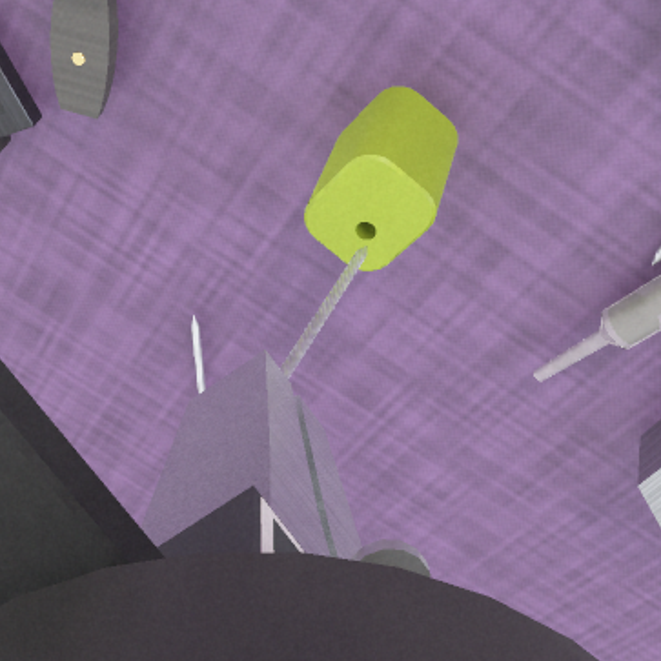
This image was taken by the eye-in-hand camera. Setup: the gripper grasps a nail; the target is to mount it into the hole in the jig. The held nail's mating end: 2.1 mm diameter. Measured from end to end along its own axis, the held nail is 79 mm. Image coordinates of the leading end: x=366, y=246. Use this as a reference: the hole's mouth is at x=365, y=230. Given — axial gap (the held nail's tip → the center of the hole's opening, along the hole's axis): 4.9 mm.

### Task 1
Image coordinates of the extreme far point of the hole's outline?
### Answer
x=362, y=239
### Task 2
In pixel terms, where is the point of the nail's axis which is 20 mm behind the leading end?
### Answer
x=333, y=297
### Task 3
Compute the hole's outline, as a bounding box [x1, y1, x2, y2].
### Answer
[355, 221, 376, 239]
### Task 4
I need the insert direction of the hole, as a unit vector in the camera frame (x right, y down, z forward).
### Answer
[0.30, -0.66, 0.69]
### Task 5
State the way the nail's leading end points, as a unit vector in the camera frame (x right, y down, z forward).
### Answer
[0.39, -0.56, 0.73]
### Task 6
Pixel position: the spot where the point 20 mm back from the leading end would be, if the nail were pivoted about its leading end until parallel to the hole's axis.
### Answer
x=342, y=309
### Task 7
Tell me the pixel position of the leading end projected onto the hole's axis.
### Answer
x=360, y=245
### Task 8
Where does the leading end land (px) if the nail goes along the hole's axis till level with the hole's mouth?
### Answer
x=371, y=232
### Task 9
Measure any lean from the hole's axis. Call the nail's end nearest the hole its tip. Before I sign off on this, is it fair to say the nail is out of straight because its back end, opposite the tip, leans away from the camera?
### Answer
No
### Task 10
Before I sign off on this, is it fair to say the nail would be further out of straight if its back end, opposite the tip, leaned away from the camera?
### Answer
No
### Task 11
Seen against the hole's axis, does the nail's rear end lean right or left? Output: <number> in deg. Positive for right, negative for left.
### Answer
-6.6
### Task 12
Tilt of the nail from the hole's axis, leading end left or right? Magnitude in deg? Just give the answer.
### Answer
6.6° right
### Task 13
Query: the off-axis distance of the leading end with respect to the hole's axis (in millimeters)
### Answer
1.1
